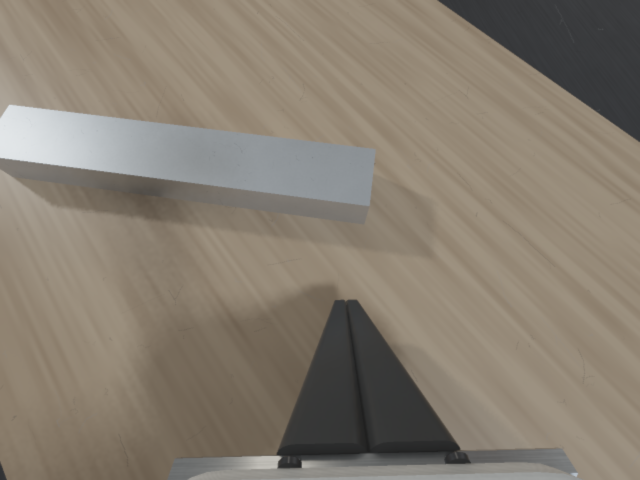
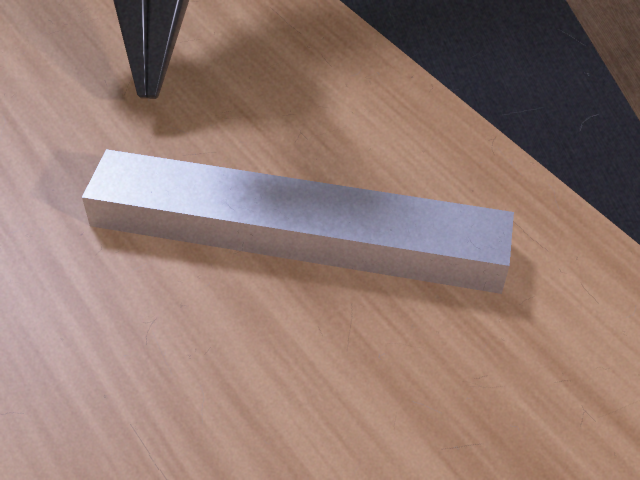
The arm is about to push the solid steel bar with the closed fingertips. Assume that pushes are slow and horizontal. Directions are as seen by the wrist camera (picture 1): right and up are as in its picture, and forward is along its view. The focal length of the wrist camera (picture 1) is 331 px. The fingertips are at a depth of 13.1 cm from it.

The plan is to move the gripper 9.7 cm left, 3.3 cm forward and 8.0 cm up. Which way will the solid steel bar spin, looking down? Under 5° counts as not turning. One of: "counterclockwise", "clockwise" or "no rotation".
no rotation

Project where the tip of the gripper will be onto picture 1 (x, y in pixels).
(143, 130)
